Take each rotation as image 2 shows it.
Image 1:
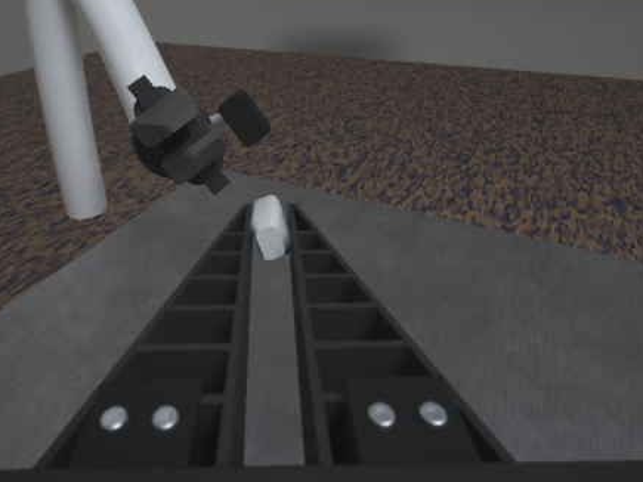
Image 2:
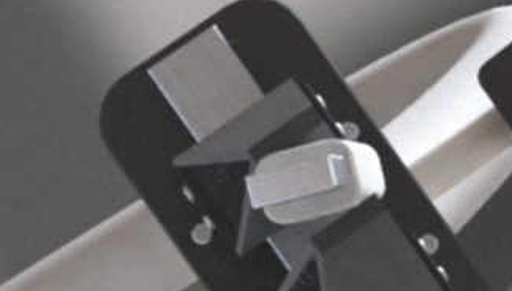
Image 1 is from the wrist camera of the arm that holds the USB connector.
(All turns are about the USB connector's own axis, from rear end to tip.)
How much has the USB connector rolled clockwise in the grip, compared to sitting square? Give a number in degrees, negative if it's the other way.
21
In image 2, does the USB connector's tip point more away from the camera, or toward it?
toward
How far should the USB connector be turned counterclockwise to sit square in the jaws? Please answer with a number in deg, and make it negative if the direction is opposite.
21
